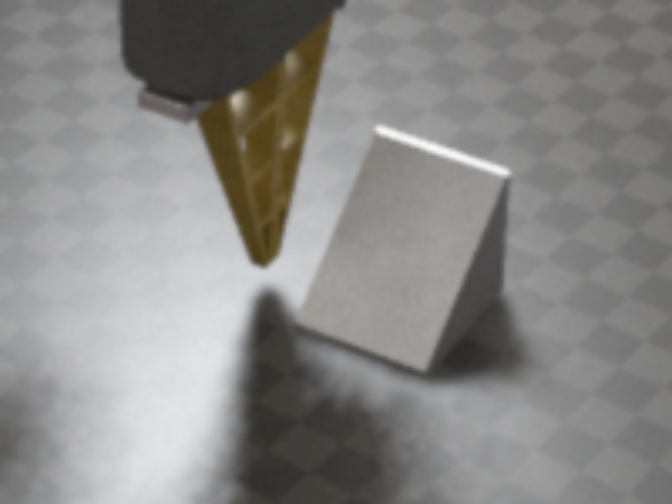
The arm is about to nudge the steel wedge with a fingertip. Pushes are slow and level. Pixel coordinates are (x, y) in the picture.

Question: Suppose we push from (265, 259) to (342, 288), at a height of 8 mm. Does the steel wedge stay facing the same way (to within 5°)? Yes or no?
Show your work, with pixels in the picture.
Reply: In the picture, it goes mostly right.
The center of mass is at (412, 256). Projected to the push's height, it's at (412, 276).
The push's line passes below the center of mass.
Pushing right, below the center of mass, turns it counterclockwise.
Answer: No
